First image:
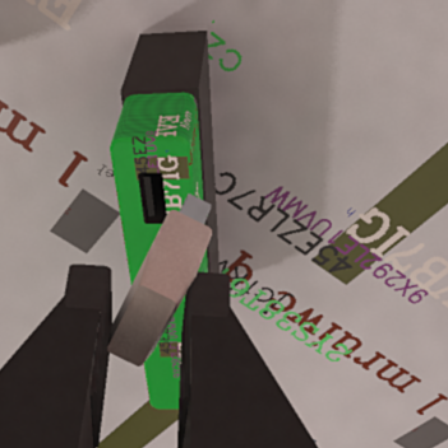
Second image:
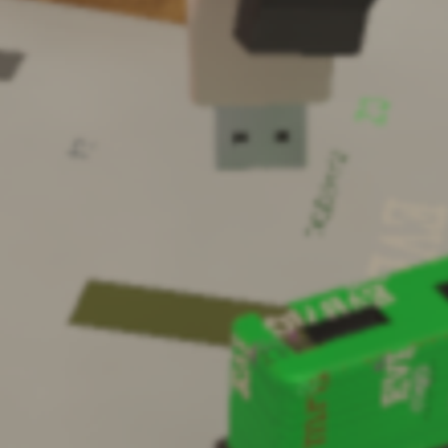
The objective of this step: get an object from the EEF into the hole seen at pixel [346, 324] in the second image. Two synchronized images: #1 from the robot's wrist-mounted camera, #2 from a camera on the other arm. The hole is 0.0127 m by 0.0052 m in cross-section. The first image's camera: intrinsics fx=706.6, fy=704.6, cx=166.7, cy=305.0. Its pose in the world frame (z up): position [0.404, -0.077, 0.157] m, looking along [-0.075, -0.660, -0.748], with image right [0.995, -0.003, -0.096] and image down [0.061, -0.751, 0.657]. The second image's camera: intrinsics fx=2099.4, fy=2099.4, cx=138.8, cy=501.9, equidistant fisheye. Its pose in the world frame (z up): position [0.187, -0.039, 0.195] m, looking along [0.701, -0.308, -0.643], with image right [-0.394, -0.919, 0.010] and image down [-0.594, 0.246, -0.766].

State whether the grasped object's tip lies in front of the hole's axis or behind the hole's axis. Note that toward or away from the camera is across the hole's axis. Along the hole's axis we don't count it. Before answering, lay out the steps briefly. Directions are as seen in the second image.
The second image: tip at (260, 159), hole at (346, 324)
The first image: tip at (186, 225), hole at (153, 198)
Let g be the gap along the axis, d the offset away from the second image's camera, and s the offset to the right in the second image
s ≈ -12.8 mm
In the second image it looks 20.5 mm out along the axis: 0.82 g + 0.57 d + 0.02 s = 20.5
In the first image it looks 6.6 mm across the axis (right is positive): 0.95 d - 0.31 s = 6.6
Solving: g = 23.4 mm, d = 2.8 mm
Final answer: Behind

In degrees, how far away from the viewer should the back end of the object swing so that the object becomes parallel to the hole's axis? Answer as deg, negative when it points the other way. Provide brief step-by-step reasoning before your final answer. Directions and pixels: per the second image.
If it were straight, the object would be seen about 59° from end-on
It's seen about 50° from end-on
Its back end leans 59 - 50 = 9° toward the viewer, so its tip points away from the viewer
Final answer: 9

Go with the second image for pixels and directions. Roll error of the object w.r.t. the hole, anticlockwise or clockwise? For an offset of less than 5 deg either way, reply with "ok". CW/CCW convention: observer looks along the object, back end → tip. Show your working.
Across its tip, its midline runs from (214, 161) to (306, 158)
Matched to the hole, that would run from (220, 174) to (299, 144)
So it's rolled about 27° clockwise
Final answer: Clockwise

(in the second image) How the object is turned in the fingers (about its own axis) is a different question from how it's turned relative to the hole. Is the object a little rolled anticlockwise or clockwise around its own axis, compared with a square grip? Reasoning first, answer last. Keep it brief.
Across its tip, its midline runs from (214, 161) to (306, 158)
Square in the fingers, that would run from (217, 171) to (302, 148)
So it's rolled about 20° clockwise
Final answer: Clockwise
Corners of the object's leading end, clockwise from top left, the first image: (188, 192), (212, 204), (184, 257), (161, 245)
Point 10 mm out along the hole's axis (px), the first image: (147, 226)
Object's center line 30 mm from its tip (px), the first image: (141, 324)
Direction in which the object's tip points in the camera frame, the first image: [0.23, -0.55, 0.80]
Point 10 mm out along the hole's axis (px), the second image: (351, 262)
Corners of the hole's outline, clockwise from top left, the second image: (296, 326), (374, 302), (395, 321), (316, 346)
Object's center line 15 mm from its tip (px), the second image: (260, 69)
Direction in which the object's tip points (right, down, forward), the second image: [0.04, 0.65, 0.76]
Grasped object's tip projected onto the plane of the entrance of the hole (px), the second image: (252, 306)
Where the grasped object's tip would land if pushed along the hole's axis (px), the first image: (195, 158)

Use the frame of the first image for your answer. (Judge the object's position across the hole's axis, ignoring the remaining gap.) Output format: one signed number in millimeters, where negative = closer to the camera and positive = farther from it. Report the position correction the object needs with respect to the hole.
11.0

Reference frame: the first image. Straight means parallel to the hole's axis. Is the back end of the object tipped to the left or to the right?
left
